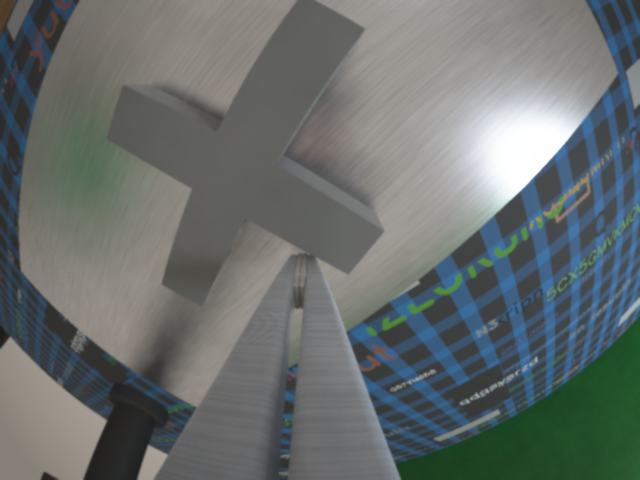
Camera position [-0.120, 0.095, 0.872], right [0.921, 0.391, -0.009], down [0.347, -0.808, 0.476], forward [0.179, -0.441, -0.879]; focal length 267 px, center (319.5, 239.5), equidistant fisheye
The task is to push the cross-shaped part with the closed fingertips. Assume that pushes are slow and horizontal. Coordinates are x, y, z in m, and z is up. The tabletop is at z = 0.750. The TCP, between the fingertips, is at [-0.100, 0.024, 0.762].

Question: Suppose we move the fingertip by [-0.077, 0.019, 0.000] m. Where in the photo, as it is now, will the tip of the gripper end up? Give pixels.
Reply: [167, 175]

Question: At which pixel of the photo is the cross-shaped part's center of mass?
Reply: [238, 170]

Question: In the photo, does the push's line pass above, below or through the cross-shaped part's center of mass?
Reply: Below it

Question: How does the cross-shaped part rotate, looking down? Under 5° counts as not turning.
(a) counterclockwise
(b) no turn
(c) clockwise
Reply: c

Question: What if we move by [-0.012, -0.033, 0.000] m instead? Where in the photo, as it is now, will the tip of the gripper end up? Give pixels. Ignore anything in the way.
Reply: [263, 301]

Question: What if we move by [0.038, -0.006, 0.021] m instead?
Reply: [370, 323]

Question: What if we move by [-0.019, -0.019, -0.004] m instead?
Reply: [257, 274]

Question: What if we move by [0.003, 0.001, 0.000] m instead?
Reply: [309, 264]

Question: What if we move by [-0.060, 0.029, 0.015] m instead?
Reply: [187, 175]

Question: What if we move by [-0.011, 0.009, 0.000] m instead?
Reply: [288, 241]
